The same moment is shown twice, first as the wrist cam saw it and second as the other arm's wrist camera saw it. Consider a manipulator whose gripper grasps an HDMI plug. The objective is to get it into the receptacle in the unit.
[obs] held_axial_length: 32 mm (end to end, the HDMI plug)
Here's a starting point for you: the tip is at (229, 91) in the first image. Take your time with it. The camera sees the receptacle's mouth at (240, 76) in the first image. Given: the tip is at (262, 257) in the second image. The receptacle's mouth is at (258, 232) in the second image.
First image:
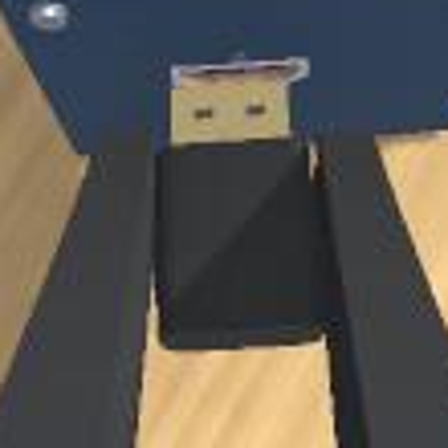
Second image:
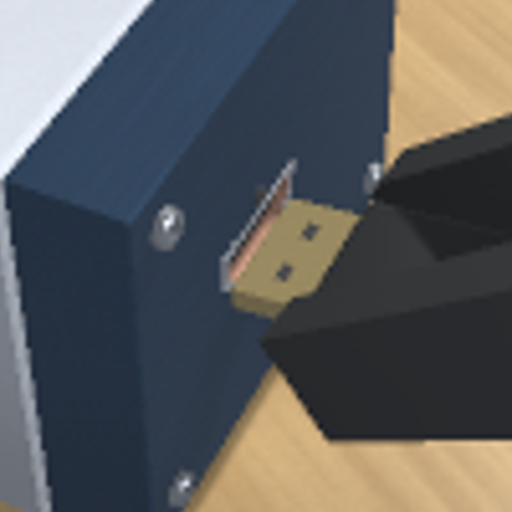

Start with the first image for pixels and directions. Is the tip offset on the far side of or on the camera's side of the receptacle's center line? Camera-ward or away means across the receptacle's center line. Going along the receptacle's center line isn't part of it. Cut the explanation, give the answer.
far side
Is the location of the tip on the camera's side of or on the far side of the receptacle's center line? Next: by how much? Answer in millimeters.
far side, 1.9 mm
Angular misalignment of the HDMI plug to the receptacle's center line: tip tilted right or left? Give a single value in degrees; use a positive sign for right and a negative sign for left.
1
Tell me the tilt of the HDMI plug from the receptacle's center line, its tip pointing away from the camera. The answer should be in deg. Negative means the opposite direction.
7
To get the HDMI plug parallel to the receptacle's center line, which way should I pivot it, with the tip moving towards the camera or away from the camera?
towards
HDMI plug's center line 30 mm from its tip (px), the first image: (240, 325)
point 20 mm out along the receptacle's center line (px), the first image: (251, 233)
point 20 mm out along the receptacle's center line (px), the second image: (440, 293)
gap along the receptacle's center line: 1.1 mm
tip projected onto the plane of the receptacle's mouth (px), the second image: (252, 254)
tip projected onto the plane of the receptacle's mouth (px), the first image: (228, 83)
